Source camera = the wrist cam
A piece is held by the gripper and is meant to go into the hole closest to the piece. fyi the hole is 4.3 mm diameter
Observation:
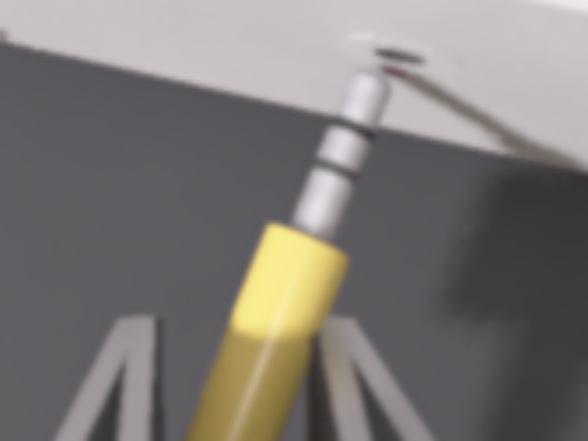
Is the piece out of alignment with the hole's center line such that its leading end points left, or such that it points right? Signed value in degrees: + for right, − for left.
9.6

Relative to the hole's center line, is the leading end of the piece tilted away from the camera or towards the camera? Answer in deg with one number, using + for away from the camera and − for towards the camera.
0.0

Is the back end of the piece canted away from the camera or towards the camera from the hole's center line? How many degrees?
0.0°

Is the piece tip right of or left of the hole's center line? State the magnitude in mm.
1.7 mm left
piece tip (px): (373, 75)
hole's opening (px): (399, 56)
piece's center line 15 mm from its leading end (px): (303, 254)
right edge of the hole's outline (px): (426, 62)
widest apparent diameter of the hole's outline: 55 px
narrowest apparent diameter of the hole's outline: 12 px
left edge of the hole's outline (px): (372, 50)
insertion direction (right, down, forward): [0.23, -0.92, 0.30]
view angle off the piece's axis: 78.3°
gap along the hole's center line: 1.3 mm
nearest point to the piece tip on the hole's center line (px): (396, 72)
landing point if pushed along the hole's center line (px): (377, 60)
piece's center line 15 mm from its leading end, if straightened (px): (335, 264)
